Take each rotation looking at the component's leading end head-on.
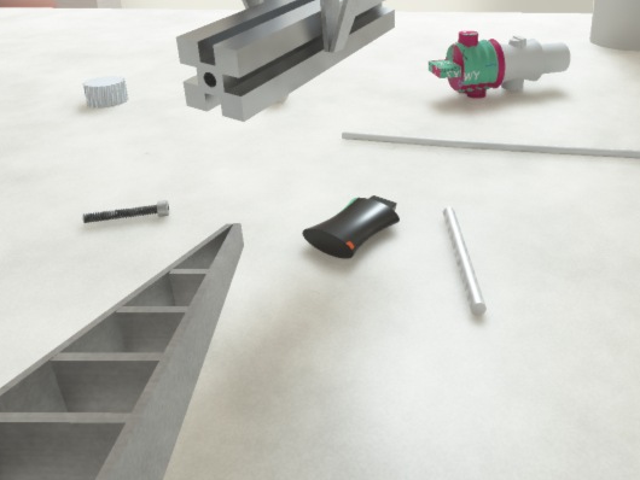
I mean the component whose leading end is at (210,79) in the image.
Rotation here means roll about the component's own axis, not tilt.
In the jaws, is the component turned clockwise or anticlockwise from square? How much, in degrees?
clockwise, 5 degrees

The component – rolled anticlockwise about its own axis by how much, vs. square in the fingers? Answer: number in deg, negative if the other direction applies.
-5
